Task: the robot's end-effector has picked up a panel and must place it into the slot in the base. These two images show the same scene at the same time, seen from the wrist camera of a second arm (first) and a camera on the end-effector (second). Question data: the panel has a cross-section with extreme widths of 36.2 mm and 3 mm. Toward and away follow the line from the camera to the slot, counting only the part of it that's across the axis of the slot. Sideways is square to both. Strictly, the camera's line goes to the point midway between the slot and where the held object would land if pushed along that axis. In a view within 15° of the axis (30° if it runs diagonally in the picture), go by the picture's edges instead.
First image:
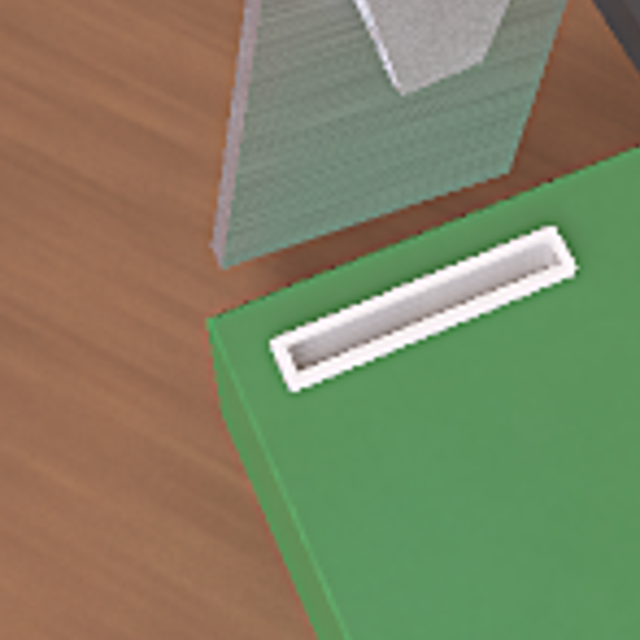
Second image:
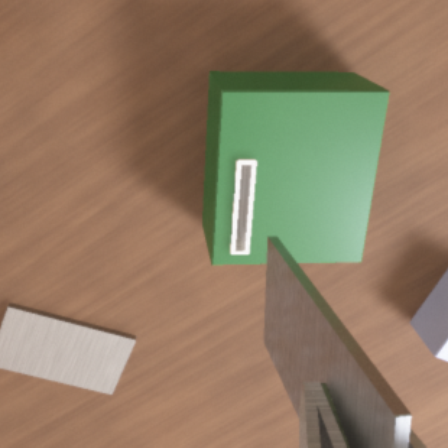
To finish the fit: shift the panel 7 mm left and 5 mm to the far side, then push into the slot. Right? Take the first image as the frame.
Not yet. That move goes the wrong way. Swing the panel's back end 8° left, pivoting on its leading end. Move the panel 7 mm right and 5 mm to the far side. Then push it straight in.
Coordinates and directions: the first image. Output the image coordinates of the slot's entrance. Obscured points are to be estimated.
(425, 304)
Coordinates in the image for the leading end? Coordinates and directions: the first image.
(364, 209)
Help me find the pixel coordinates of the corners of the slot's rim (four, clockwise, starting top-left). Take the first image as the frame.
(285, 346), (548, 238), (561, 263), (297, 373)
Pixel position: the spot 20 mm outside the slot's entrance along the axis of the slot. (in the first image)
(426, 227)
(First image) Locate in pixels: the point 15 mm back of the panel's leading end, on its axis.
(380, 141)
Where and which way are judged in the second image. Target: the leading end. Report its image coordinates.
(269, 289)
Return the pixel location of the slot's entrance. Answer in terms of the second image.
(243, 209)
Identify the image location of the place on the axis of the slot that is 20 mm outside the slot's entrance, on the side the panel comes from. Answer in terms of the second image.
(256, 240)
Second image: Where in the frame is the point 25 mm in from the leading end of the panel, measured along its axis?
(302, 346)
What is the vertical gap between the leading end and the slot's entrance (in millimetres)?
33
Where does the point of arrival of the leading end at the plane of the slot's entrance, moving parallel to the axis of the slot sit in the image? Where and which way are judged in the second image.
(246, 229)
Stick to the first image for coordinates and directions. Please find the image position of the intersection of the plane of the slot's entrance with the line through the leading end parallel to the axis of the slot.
(368, 341)
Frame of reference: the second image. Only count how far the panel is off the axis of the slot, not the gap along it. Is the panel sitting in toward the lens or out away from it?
out
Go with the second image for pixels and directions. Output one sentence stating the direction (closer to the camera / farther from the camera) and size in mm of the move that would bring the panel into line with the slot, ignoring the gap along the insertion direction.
Move it 9 mm closer to the camera.
